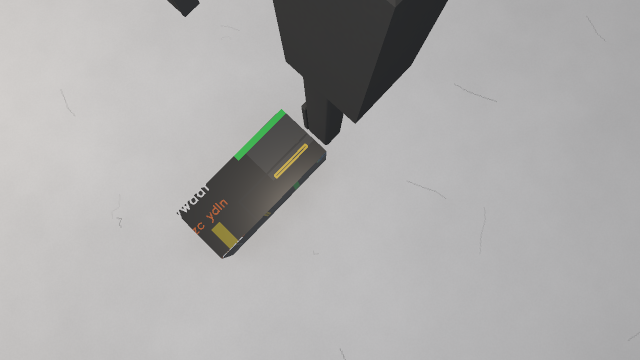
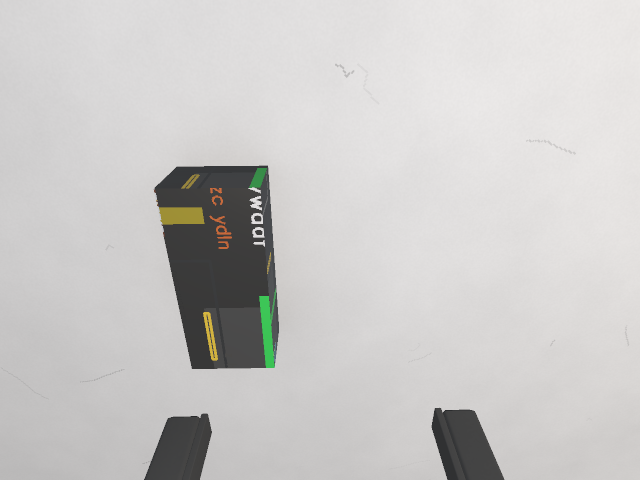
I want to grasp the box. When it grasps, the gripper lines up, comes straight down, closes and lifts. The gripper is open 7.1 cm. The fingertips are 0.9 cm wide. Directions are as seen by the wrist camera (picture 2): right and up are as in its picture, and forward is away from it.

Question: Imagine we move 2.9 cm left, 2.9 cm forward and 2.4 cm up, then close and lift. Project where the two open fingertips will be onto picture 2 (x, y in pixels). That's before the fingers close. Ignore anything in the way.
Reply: (157, 327) and (337, 323)

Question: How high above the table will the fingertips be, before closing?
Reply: 0.5 cm

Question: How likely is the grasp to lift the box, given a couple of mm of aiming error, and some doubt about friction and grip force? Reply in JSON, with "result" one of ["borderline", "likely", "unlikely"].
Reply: {"result": "likely"}

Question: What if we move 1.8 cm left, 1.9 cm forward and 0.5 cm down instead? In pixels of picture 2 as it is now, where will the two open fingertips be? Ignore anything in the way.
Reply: (174, 412) and (367, 408)

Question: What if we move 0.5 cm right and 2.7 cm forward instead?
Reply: (243, 390) and (426, 385)

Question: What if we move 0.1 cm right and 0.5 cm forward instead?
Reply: (217, 415) and (430, 409)

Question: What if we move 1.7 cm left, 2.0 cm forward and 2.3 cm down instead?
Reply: (178, 459) and (370, 454)

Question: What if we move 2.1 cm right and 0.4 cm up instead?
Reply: (275, 408) and (497, 403)

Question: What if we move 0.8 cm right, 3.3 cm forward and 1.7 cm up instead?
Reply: (253, 342) and (428, 338)

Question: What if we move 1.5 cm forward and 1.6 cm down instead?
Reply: (222, 446) and (420, 441)
